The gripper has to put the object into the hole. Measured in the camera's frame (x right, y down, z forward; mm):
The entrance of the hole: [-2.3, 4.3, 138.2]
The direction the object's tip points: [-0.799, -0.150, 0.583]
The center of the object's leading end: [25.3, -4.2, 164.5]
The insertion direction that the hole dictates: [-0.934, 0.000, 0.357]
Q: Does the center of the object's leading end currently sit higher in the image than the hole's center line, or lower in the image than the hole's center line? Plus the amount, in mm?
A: higher, 8.6 mm
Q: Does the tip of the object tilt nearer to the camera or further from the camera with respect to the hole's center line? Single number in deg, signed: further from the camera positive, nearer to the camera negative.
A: +15
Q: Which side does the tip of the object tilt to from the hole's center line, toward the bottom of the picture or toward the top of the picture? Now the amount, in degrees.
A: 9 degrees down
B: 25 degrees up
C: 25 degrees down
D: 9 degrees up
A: D
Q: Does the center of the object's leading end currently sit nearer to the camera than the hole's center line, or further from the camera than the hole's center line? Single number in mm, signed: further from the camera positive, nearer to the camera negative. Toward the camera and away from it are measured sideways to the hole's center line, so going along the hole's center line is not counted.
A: +34.4
